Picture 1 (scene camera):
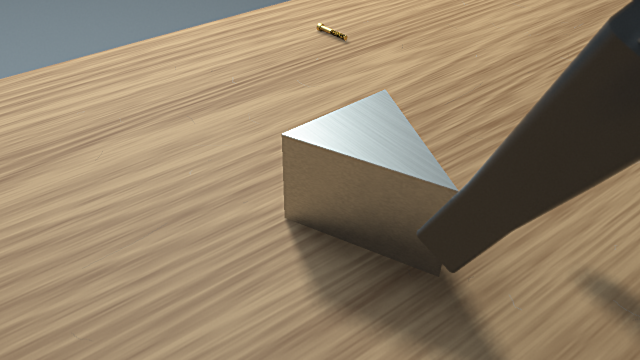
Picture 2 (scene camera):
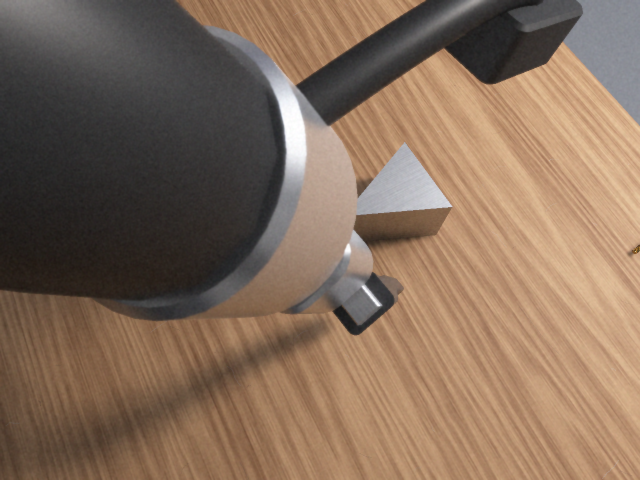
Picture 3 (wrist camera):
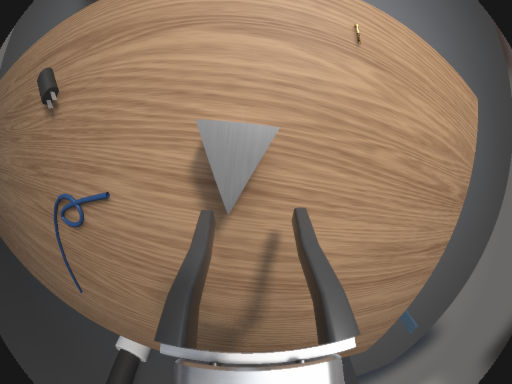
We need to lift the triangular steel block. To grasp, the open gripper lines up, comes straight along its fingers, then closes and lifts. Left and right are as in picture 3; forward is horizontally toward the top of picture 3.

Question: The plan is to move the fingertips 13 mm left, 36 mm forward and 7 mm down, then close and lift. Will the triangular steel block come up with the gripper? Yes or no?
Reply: Yes
